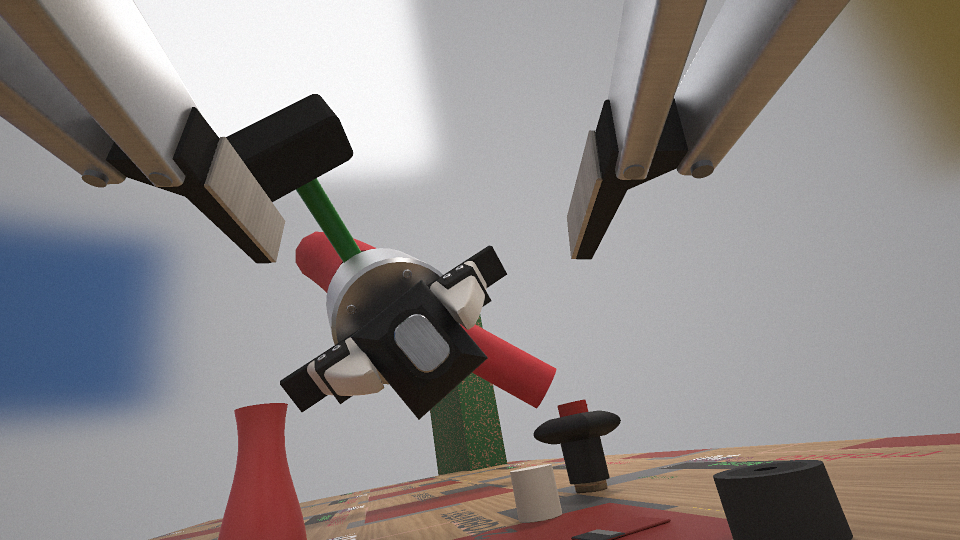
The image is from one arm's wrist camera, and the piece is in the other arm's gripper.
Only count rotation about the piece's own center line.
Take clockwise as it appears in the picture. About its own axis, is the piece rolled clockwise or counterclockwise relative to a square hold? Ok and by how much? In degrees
6° counterclockwise

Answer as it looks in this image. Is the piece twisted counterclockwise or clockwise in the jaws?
Counterclockwise

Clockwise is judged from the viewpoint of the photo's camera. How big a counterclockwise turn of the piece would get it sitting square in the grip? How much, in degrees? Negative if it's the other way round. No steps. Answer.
-6
